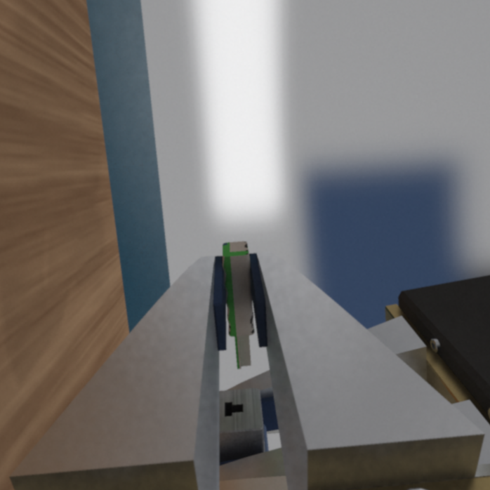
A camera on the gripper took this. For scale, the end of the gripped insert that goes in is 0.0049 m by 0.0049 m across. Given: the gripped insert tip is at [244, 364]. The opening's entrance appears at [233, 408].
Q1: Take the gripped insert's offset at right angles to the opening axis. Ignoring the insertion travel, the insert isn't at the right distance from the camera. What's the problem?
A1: It's too far from the camera.

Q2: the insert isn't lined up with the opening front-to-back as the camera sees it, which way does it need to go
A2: forward, toward the camera

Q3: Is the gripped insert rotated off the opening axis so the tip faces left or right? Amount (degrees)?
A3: 0°
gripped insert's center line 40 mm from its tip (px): [236, 259]
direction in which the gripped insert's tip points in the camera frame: [0.06, 0.93, 0.36]
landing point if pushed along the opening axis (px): [245, 382]
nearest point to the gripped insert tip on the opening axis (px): [232, 389]
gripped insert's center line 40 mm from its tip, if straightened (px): [236, 259]
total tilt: 0°
